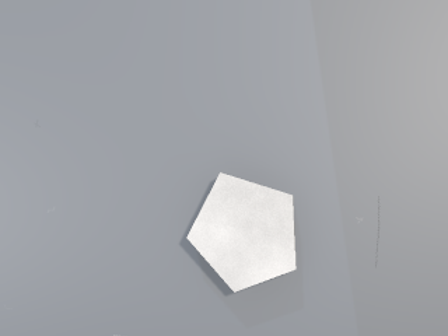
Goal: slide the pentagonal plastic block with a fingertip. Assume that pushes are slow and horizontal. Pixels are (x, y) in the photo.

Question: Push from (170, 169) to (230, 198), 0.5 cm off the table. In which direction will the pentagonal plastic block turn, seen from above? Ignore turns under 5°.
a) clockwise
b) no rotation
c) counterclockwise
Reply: a
